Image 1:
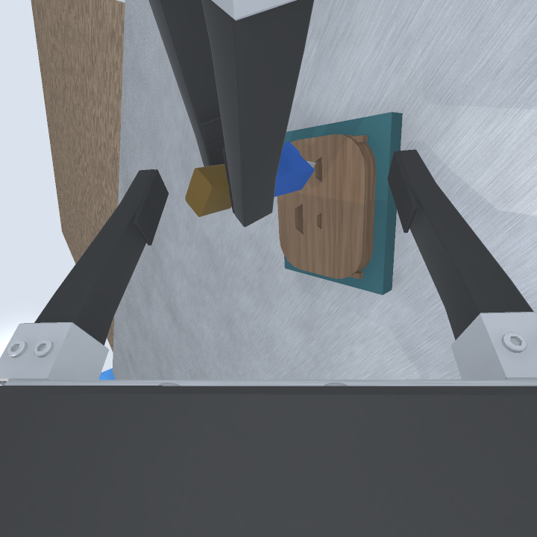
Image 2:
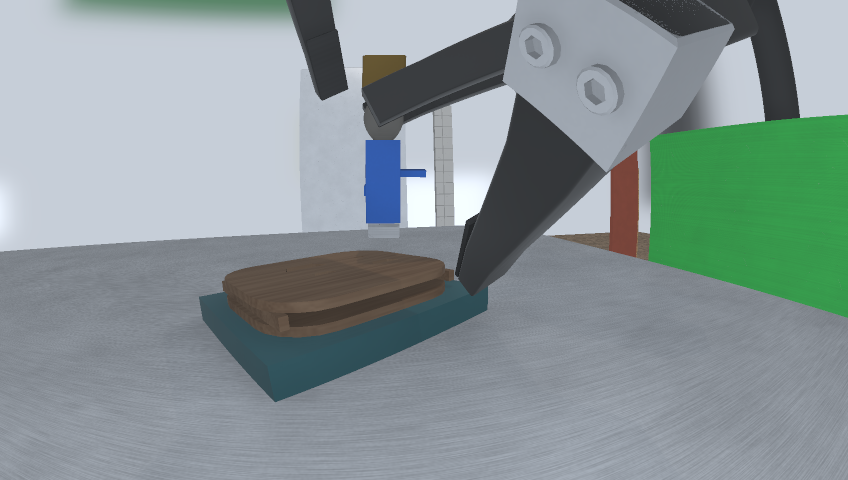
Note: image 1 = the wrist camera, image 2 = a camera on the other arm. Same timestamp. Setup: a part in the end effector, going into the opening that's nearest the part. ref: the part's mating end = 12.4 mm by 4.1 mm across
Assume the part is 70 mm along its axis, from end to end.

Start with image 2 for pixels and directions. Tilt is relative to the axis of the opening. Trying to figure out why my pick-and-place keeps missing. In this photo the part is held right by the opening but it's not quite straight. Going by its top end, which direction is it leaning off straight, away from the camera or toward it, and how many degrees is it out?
Toward the camera, 9°

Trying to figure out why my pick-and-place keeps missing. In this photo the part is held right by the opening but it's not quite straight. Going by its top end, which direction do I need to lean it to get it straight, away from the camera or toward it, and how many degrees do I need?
Away from the camera, 9°

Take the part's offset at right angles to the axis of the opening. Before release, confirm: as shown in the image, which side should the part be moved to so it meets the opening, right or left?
Left

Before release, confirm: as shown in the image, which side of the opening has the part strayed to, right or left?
Right
